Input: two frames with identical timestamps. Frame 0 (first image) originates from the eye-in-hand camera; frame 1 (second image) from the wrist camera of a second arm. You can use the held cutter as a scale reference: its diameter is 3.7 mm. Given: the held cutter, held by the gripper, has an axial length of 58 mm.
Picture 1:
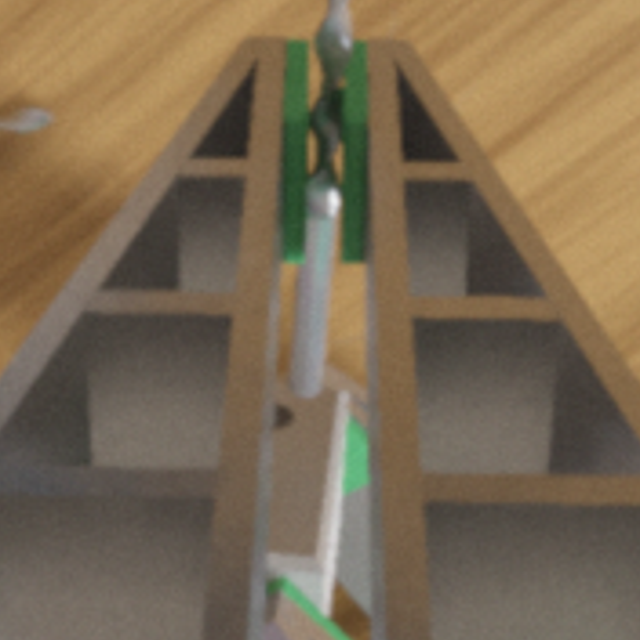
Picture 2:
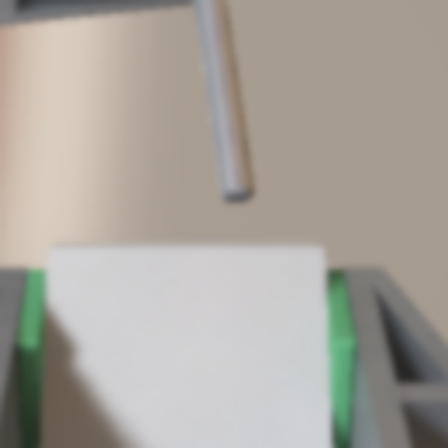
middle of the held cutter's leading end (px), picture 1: [304, 386]
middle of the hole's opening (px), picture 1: [276, 416]
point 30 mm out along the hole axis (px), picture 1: [286, 192]
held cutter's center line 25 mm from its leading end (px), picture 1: [318, 215]
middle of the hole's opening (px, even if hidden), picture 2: [257, 266]
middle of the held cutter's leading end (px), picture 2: [237, 198]
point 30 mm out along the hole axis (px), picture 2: [252, 13]
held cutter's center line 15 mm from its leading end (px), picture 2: [219, 69]
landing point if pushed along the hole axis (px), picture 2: [238, 255]
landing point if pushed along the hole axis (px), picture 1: [302, 431]
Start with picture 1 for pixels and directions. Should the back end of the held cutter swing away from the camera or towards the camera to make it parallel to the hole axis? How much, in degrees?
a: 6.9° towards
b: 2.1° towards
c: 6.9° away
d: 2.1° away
c
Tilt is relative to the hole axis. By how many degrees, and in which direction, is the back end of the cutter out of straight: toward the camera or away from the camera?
6.9°, toward the camera
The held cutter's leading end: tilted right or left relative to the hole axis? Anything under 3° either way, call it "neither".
neither
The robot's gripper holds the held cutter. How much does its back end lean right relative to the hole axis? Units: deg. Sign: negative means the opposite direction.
+1.0
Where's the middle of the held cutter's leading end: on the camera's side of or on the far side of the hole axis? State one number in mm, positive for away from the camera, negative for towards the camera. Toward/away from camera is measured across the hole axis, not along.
-2.2
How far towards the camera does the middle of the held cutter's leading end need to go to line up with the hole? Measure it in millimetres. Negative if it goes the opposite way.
-2.2
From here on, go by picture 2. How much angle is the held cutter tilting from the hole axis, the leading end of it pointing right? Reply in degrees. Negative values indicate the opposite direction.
+6.7
